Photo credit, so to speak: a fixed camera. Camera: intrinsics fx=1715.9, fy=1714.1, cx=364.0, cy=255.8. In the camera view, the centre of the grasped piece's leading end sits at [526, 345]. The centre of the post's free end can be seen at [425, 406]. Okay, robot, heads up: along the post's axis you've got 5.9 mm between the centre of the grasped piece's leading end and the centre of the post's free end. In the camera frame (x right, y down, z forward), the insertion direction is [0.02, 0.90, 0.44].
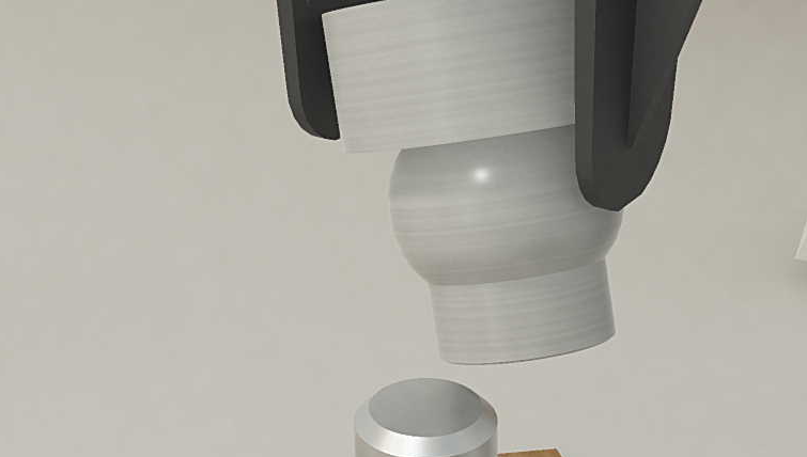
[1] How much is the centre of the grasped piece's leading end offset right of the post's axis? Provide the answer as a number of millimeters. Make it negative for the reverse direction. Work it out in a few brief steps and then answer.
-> Leading end at [526, 345], post at [425, 406]
Gap along the axis ≈ 5.9 mm
Pushed straight on, it lands at [526, 383]
Its miss has a component of 100.5 px right
Scale that way ≈ 7.5 px/mm
Offset = 100.5 / 7.5 = 13.4 mm
=> 13.4
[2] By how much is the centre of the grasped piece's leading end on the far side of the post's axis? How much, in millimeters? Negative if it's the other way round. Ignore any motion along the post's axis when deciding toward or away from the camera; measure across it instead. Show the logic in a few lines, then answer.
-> Leading end at [526, 345], post at [425, 406]
Gap along the axis ≈ 5.9 mm
Pushed straight on, it lands at [526, 383]
Its miss has a component of 24.0 px away from the camera
Scale that way ≈ 3.85 px/mm
Offset = 24.0 / 3.85 = 6.2 mm
=> 6.2
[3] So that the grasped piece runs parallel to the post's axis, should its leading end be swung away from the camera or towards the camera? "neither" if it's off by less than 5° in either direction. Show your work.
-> If it were straight, the grasped piece would be seen about 61° from end-on
It's seen about 80° from end-on
Its rear end leans 80 - 61 = 19° away from the camera, so its leading end points towards the camera
=> Away
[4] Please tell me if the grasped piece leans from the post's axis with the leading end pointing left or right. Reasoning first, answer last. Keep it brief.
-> Leading end at [526, 345]
30 mm back along its center line: [494, 122]
If it were straight, that would be at [530, 136]
The difference has a component of 35.0 px left
At about 7.8 px/mm, that's 35.0 / 7.8 = 4.5 mm
Its rear end leans asin(4.5 / 30) = 9° that way, so its leading end points right
=> Right
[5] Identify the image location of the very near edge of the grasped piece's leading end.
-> [524, 361]
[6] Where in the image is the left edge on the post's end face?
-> [368, 406]
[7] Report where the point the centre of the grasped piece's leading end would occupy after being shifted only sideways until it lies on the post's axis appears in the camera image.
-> [425, 367]
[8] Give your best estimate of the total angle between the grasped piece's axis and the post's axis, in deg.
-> 21
